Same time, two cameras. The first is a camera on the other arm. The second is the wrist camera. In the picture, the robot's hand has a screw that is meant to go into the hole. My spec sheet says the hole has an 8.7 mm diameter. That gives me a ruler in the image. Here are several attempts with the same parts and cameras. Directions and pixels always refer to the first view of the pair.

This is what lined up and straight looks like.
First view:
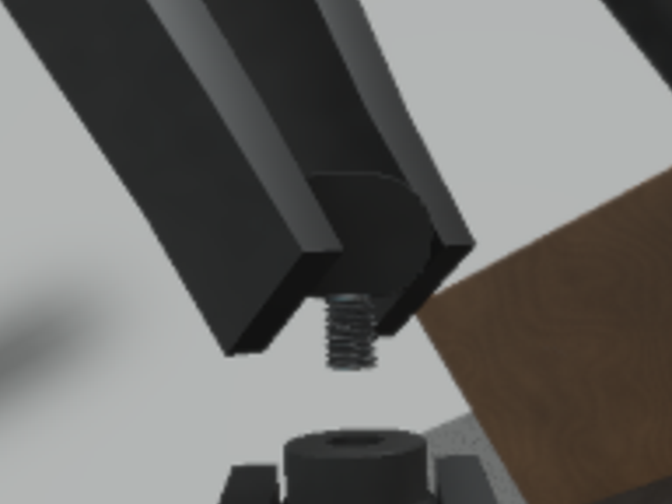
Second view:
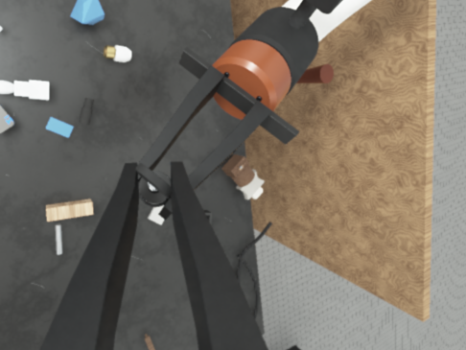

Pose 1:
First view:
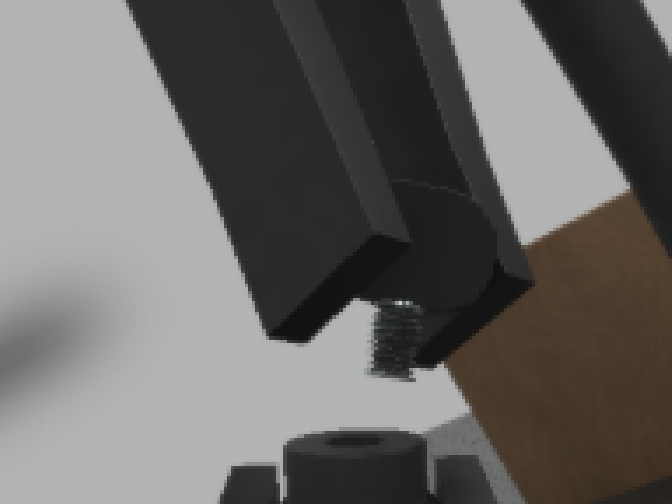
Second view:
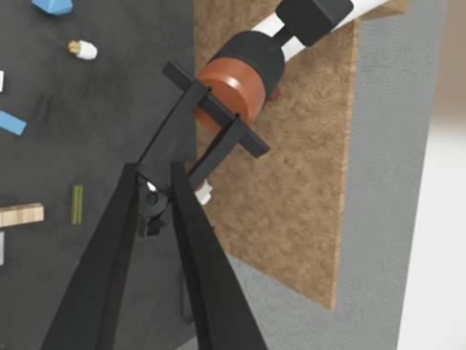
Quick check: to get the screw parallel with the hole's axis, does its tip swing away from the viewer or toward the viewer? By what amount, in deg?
9° away
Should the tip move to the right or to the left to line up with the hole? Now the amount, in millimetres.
5.4 mm left
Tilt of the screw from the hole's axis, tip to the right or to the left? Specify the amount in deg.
11° left
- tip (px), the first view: (389, 378)
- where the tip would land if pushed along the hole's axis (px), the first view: (392, 446)

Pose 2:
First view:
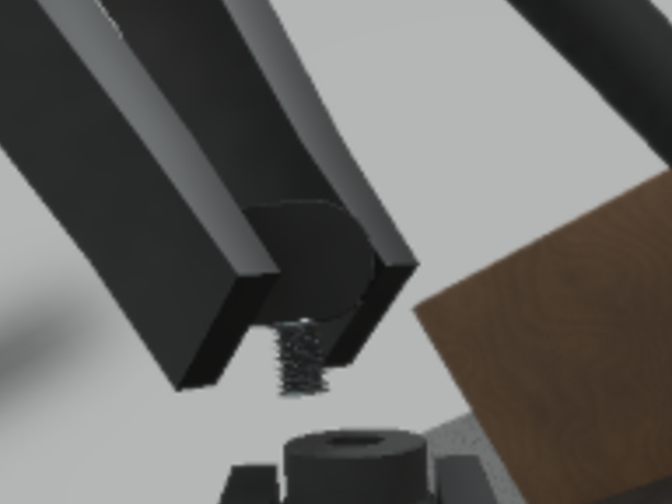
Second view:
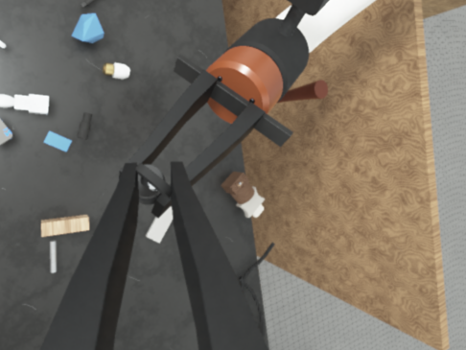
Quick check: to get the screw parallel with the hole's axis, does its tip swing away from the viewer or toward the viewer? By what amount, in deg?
5° away
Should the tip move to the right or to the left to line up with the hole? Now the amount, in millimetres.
7.1 mm right
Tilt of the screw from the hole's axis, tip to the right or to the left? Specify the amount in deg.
4° right
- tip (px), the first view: (304, 394)
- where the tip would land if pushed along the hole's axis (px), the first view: (306, 442)
